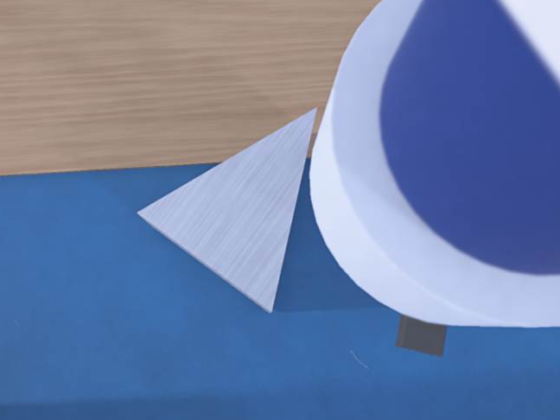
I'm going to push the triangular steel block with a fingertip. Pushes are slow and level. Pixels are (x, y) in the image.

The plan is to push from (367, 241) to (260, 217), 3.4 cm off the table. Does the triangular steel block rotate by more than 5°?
No.

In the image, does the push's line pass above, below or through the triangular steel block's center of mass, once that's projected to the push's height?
Through it

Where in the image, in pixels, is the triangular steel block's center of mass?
(243, 215)

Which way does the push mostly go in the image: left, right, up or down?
left
